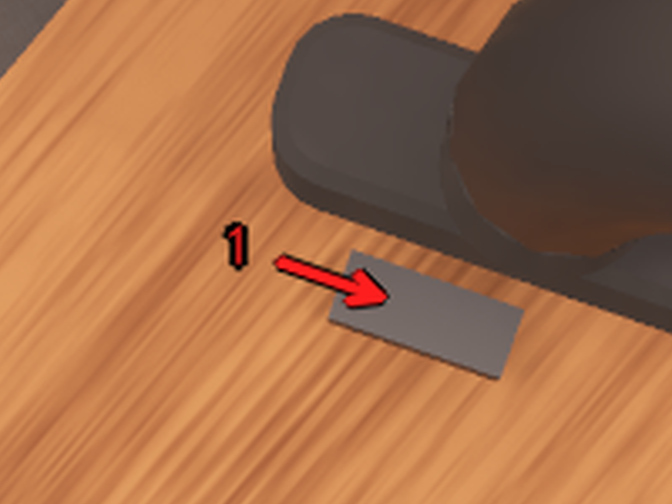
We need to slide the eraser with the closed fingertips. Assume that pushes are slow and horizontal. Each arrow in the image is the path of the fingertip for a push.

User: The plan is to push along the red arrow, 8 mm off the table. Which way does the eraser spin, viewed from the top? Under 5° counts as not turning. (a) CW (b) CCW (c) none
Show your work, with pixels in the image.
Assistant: The push goes from [281, 262] to [379, 297].
In the image, it goes mostly right.
The center of mass is at [425, 316].
The push's line passes through the center of mass.
Pushing right, through the center of mass, slides it with almost no turn.
Answer: c
